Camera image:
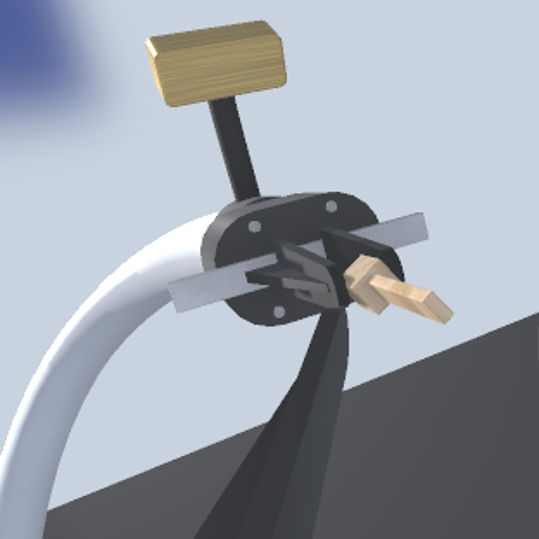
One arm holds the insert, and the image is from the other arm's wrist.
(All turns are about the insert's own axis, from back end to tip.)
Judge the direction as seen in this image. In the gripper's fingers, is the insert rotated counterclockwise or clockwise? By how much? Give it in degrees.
counterclockwise, 30°
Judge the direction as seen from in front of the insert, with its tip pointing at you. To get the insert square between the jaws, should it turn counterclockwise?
no
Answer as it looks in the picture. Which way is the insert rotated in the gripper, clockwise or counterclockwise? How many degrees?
counterclockwise, 30°
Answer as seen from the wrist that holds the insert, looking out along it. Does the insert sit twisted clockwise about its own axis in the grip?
yes
